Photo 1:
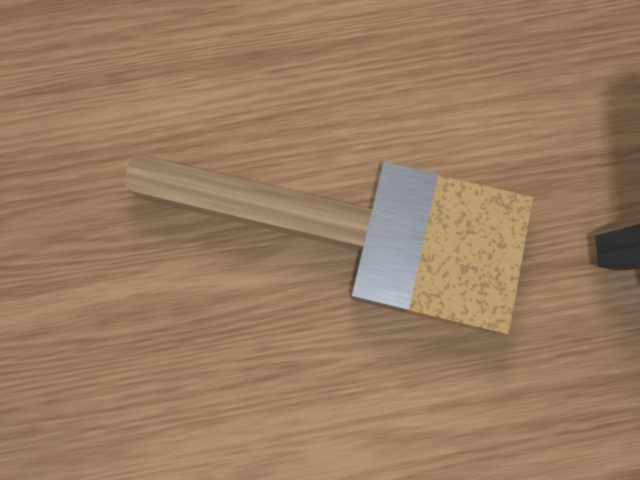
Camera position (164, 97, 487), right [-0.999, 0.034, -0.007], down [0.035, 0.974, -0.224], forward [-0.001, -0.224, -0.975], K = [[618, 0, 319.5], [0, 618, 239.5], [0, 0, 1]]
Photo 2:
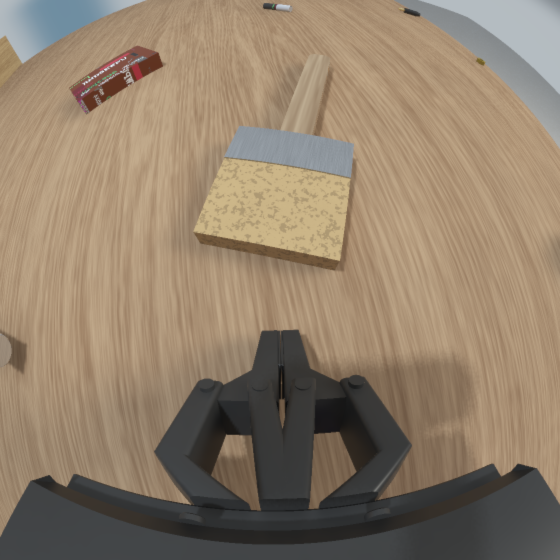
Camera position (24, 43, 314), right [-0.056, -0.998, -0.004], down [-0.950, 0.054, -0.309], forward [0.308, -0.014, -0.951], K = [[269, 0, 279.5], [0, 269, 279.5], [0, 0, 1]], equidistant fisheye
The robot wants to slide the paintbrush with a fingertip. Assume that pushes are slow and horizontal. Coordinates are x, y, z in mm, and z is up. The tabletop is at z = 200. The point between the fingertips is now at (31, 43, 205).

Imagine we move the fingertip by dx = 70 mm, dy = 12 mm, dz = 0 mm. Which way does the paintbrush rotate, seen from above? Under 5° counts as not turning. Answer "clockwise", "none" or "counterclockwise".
clockwise
